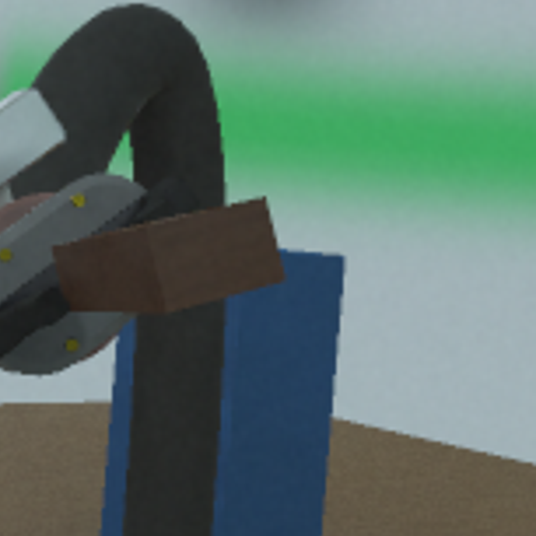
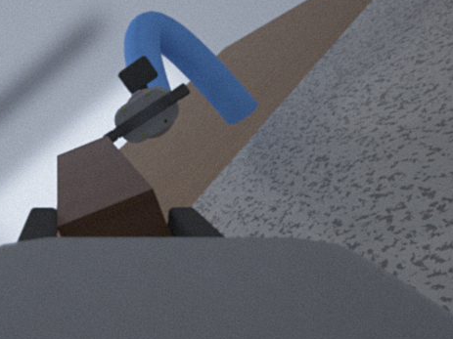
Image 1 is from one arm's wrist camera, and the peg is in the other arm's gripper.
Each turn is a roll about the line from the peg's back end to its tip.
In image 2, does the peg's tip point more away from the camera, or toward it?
away
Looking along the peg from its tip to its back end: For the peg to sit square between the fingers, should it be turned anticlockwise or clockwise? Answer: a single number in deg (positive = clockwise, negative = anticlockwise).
-22
